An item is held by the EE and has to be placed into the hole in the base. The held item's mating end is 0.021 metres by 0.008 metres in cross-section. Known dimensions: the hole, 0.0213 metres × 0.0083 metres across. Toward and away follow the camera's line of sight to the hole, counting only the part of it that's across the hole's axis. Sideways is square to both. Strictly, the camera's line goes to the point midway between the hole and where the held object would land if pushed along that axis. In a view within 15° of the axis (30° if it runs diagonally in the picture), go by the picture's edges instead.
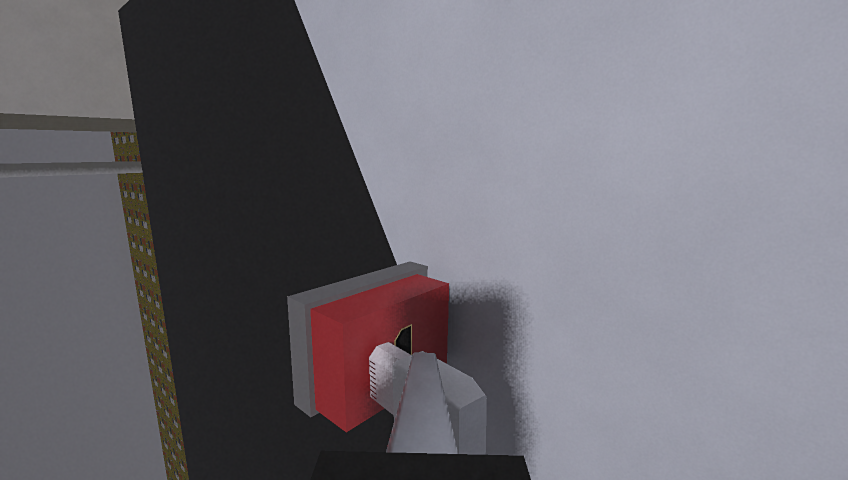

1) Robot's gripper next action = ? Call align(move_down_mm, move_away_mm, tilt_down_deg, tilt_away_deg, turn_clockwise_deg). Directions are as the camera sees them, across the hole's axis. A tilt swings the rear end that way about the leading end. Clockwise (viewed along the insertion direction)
align(-9.3, 11.2, -3, 8, 0)
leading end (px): [379, 373]
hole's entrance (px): [403, 355]
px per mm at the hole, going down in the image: 2.7
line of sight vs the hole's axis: 52.1 deg
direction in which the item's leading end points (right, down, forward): [-0.64, -0.14, 0.76]
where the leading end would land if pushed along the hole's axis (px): [374, 370]
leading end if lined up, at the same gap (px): [408, 357]
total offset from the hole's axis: 15 mm
